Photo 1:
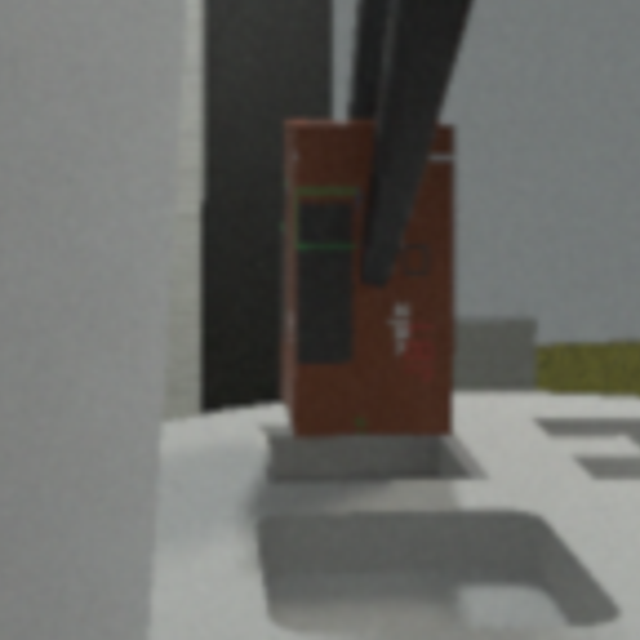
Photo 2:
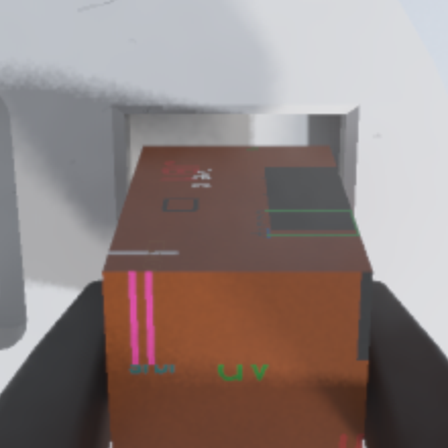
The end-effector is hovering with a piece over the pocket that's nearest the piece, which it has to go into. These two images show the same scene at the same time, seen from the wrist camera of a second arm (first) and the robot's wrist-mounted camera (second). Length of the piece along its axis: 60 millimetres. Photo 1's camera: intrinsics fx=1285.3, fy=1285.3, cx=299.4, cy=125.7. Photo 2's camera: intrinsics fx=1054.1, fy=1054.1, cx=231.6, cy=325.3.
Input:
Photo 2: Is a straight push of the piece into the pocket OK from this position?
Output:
Yes. It's lined up and straight, so slide it straight in.
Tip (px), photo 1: (363, 415)
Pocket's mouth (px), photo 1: (365, 450)
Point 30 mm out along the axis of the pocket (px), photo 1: (366, 304)
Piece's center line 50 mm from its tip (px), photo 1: (365, 172)
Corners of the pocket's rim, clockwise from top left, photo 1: (265, 427), (439, 424), (478, 476), (278, 480)
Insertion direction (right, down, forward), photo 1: [-0.01, 1.00, 0.02]
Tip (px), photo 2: (235, 233)
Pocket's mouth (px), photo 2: (235, 223)
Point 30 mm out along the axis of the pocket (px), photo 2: (235, 284)
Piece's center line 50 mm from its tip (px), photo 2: (237, 356)
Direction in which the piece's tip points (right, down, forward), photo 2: [0.00, -0.40, 0.92]
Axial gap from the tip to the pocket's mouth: 7.1 mm
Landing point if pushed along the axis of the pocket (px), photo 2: (235, 221)
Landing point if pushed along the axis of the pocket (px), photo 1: (363, 450)
